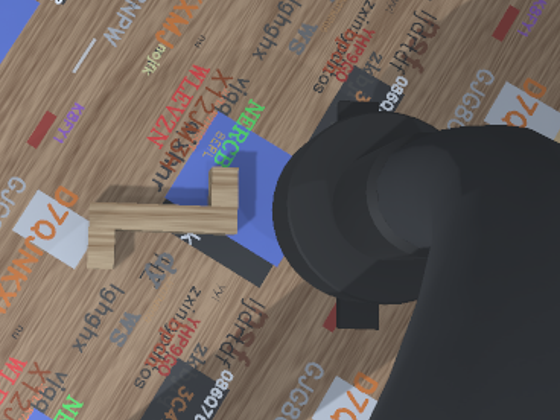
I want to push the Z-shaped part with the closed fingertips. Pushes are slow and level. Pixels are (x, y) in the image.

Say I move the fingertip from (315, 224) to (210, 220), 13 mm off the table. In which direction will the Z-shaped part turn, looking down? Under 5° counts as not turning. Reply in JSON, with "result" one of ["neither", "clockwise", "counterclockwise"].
{"result": "neither"}
